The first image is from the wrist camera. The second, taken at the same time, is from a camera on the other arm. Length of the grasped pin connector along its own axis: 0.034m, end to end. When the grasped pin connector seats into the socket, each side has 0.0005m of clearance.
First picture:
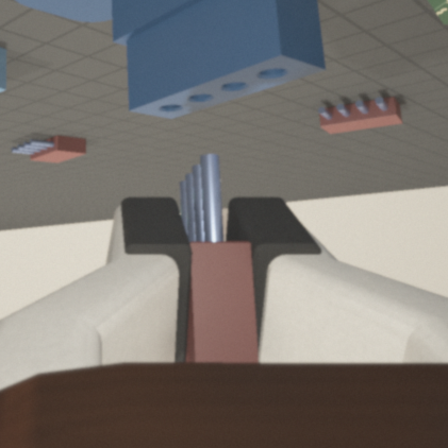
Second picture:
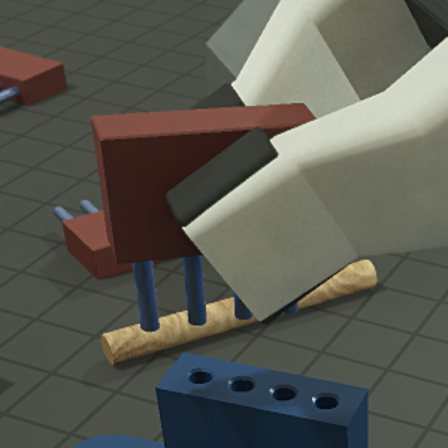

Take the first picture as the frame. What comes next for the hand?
Tilt the grasped pin connector's rear end 2° away from the camera, pivoting on its leading end. Turn it 36° clockwise, as seen from its rear end. Move the grasped pin connector 4.5 mm right and 4.7 mm towards the camera. Then push it straight in.
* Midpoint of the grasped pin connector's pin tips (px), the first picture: [197, 170]
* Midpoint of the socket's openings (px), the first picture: [216, 92]
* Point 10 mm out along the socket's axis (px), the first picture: [220, 146]
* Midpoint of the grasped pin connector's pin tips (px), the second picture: [221, 318]
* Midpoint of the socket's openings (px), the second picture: [262, 388]
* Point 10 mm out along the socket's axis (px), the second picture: [259, 340]
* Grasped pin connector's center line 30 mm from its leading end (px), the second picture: [209, 145]
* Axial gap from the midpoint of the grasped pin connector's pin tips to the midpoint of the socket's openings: 13.4 mm
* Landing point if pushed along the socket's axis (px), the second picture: [227, 382]
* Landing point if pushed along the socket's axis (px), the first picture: [192, 101]
